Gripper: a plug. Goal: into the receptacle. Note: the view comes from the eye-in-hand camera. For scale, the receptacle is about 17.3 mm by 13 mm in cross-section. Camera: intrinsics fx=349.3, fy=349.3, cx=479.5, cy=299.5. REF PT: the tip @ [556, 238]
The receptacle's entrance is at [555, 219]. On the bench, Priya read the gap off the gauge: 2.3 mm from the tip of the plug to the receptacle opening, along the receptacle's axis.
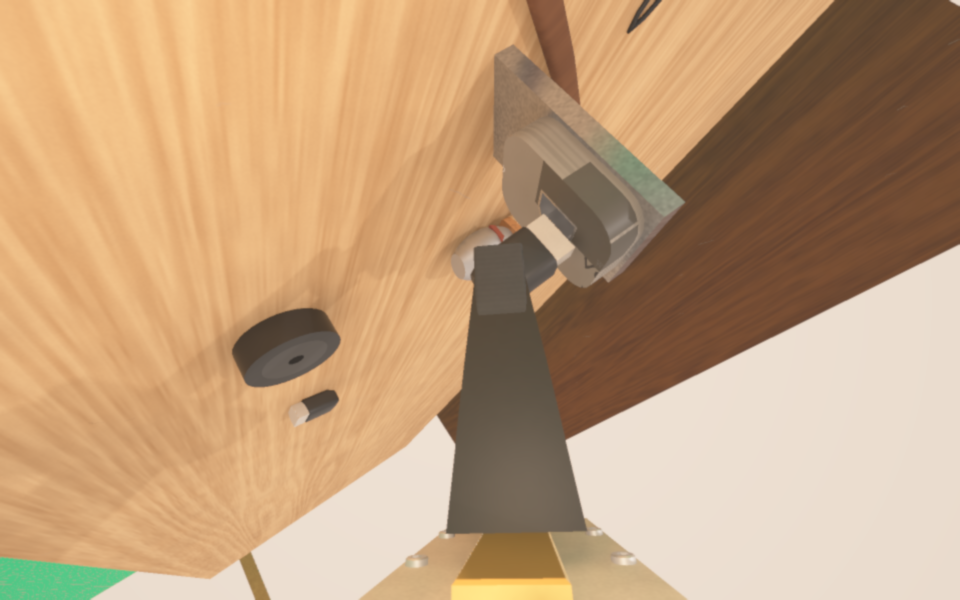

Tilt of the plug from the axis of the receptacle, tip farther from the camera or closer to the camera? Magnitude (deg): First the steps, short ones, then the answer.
If it were straight, the plug would be seen about 65° from end-on
It's seen about 66° from end-on
Its back end leans 66 - 65 = 1° farther from the camera, so its tip points closer to the camera
So: closer, 1°

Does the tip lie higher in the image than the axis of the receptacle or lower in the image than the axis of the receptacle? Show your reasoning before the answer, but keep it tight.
Tip at [556, 238], receptacle at [555, 219]
Gap along the axis ≈ 2.3 mm
Pushed straight in, it lands at [561, 234]
Its miss has a component of 16.0 px down in the image
Scale that way ≈ 2.73 px/mm
Offset = 16.0 / 2.73 = 5.9 mm
So: lower

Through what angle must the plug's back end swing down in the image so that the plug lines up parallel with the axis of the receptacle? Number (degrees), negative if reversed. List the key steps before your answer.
Tip at [556, 238]
10 mm back along its center line: [535, 253]
If it were straight, that would be at [535, 252]
The difference has a component of 0.9 px down in the image
At about 2.75 px/mm, that's 0.9 / 2.75 = 0.3 mm
Its back end leans asin(0.3 / 10) = 2° that way, so its tip points up in the image
So: -2

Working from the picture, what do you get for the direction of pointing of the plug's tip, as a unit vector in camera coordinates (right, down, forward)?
[0.80, -0.59, 0.14]

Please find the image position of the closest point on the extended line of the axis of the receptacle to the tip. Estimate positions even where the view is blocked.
[550, 223]
